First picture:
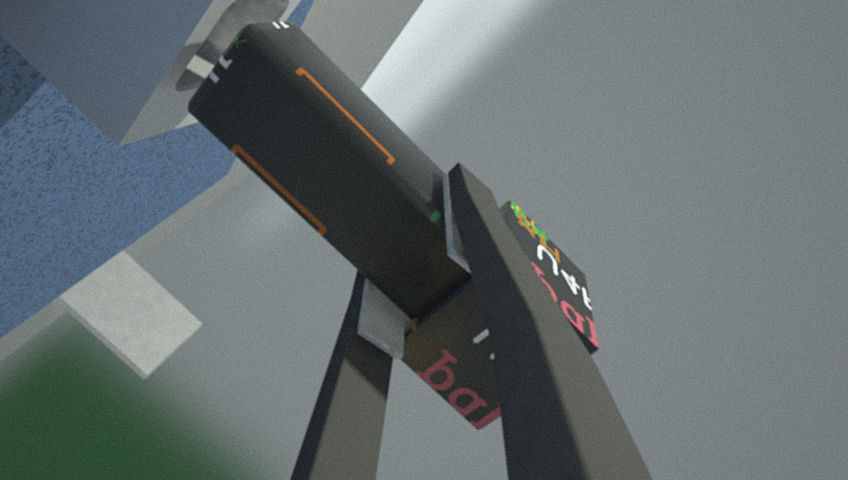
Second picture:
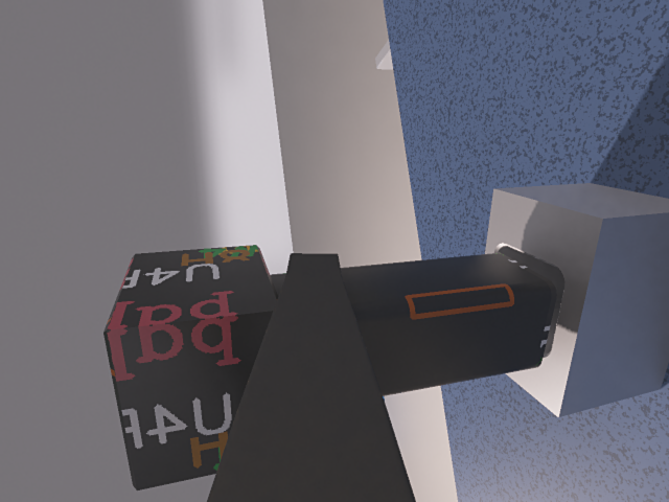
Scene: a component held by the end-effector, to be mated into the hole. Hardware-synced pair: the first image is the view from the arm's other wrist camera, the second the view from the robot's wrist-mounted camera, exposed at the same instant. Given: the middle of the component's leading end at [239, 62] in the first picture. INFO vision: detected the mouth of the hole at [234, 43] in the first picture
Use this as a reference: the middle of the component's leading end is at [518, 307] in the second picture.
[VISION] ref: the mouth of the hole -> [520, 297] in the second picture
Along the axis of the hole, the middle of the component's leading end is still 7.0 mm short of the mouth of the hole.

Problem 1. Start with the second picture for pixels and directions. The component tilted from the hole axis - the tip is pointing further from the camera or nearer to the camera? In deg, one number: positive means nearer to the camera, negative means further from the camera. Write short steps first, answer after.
If it were straight, the component would be seen about 50° from end-on
It's seen about 52° from end-on
Its back end leans 52 - 50 = 2° further from the camera, so its tip points nearer to the camera
=> 2
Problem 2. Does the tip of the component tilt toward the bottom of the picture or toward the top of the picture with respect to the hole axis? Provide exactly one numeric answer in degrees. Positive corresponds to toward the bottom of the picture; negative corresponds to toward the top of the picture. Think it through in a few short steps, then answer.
Tip at [518, 307]
50 mm back along its center line: [393, 324]
If it were straight, that would be at [396, 327]
The difference has a component of 3.6 px toward the top of the picture
At about 3.04 px/mm, that's 3.6 / 3.04 = 1.2 mm
Its back end leans asin(1.2 / 50) = 1° that way, so its tip points toward the bottom of the picture
=> 1
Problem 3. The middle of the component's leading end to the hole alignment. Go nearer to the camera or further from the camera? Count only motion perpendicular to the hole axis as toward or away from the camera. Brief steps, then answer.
The second picture: tip at [518, 307], hole at [520, 297]
The first picture: tip at [239, 62], hole at [234, 43]
Let g be the gap along the axis, d the offset away from the second picture's camera, and s the offset downward in the second picture
s ≈ 3.3 mm
In the second picture it looks 1.6 mm out along the axis: 0.76 g + 0.65 d - 0.01 s = 1.6
In the first picture it looks -2.9 mm across the axis (right is positive): 0.83 d + 0.56 s = -2.9
Solving: g = 7.0 mm, d = -5.7 mm
=> Further
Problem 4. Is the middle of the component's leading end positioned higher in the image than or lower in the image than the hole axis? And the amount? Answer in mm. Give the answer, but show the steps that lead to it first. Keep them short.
Tip at [518, 307], hole at [520, 297]
Gap along the axis ≈ 7.0 mm
Pushed straight in, it lands at [533, 304]
Its miss has a component of 8.8 px toward the bottom of the picture
Scale that way ≈ 2.68 px/mm
Offset = 8.8 / 2.68 = 3.3 mm
=> Lower, 3.3 mm
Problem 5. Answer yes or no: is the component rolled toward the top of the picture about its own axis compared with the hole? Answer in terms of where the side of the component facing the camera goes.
No
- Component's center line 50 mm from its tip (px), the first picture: [360, 179]
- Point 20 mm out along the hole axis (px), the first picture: [281, 91]
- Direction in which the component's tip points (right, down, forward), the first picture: [-0.71, -0.69, -0.15]
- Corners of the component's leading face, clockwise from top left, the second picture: [498, 252], [559, 286], [540, 368], [486, 323]
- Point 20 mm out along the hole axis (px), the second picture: [477, 304]
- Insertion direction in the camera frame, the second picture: [0.94, -0.09, 0.31]
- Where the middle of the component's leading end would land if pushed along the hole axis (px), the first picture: [222, 45]
